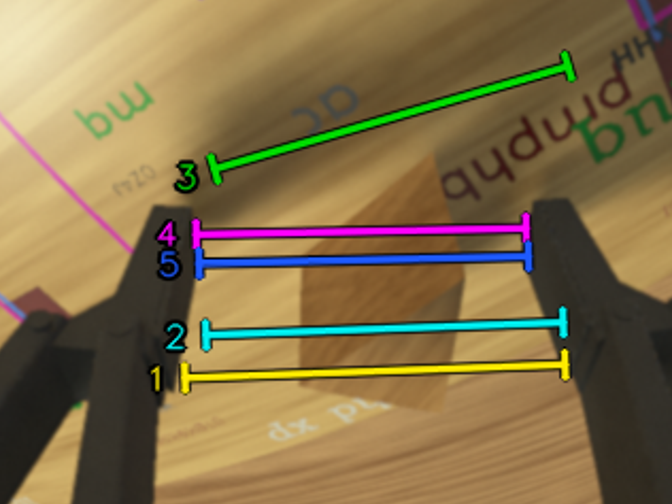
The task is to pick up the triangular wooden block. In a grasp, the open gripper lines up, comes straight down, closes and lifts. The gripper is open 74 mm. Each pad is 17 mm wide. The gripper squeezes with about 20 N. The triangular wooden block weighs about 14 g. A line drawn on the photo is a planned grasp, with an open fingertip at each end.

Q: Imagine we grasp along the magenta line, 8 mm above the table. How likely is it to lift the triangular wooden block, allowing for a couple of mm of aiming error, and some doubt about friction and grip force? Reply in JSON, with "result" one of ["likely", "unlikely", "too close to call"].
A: {"result": "likely"}
